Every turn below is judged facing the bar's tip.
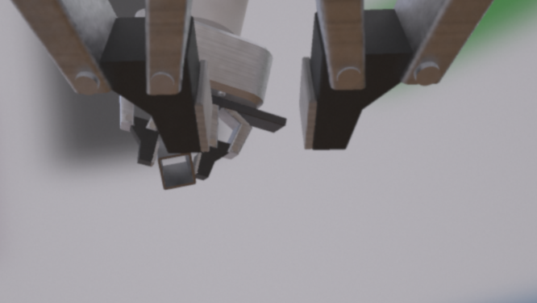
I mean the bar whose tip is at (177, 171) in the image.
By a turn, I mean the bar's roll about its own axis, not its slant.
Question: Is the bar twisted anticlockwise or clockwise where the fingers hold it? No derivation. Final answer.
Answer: Anticlockwise
